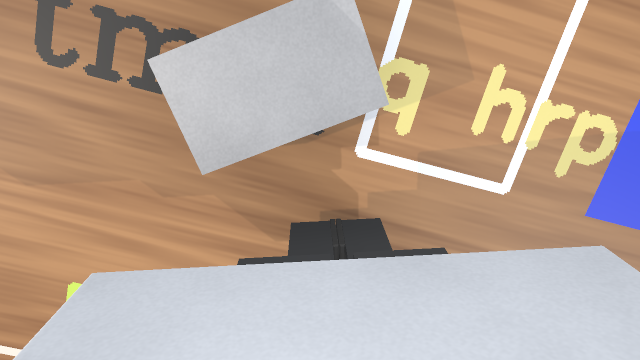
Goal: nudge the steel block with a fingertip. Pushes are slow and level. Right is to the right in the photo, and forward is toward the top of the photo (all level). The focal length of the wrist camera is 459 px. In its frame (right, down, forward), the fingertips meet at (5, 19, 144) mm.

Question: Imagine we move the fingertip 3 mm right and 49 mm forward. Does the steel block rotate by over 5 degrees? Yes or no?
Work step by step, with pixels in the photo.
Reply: The push goes from (336, 240) to (349, 82).
In the photo, it goes mostly up.
The center of mass is at (274, 78).
The push's line passes right of the center of mass.
Pushing up, right of the center of mass, turns it counterclockwise.
Answer: Yes

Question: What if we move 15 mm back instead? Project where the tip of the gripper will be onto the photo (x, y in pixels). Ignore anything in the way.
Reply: (335, 282)

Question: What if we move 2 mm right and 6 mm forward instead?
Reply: (342, 224)
